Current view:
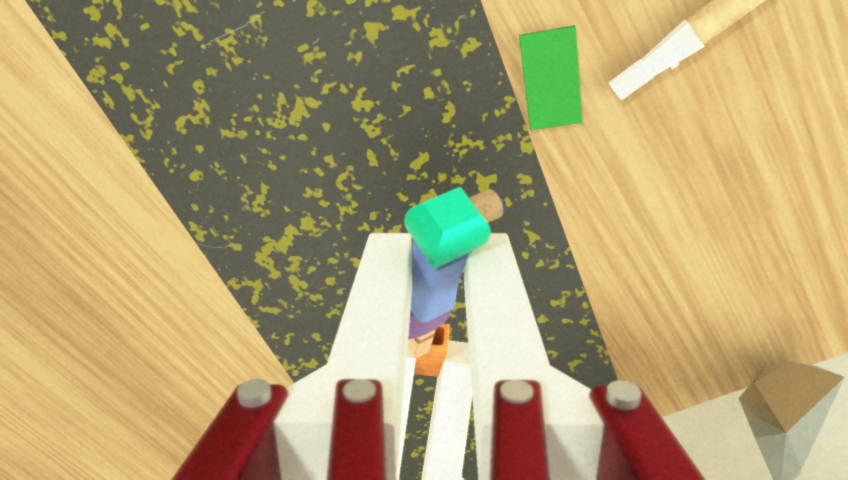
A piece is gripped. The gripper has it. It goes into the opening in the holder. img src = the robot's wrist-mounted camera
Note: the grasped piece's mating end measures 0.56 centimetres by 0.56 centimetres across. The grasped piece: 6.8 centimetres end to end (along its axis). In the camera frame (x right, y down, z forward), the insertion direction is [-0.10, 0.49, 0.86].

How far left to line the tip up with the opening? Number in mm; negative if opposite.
-3.7

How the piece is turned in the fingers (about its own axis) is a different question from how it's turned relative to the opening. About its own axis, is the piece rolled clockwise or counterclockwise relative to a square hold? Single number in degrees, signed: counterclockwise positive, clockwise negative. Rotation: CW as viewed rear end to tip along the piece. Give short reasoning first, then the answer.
Across its tip, its midline runs from (409, 351) to (425, 343)
Square in the fingers, that would run from (407, 346) to (427, 348)
So it's rolled about 32° counterclockwise
Answer: +32

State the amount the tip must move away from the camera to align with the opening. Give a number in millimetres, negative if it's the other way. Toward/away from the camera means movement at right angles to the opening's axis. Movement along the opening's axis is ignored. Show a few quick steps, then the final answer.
Tip at (417, 347), opening at (434, 335)
Gap along the axis ≈ 0.4 mm
Pushed straight in, it lands at (417, 347)
Its miss has a component of 16.4 px toward the camera
Scale that way ≈ 3.27 px/mm
Offset = 16.4 / 3.27 = 5.0 mm
Answer: +5.0

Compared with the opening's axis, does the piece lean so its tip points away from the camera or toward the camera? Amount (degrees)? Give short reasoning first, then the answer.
If it were straight, the piece would be seen about 21° from end-on
It's seen about 24° from end-on
Its rear end leans 24 - 21 = 3° away from the camera, so its tip points toward the camera
Answer: Toward, 3°

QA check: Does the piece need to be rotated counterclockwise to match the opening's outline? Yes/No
No

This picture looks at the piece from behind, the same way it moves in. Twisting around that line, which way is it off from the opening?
Counterclockwise.

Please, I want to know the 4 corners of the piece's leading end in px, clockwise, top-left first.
(404, 343), (421, 335), (430, 351), (414, 359)

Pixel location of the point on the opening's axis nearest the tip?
(434, 334)
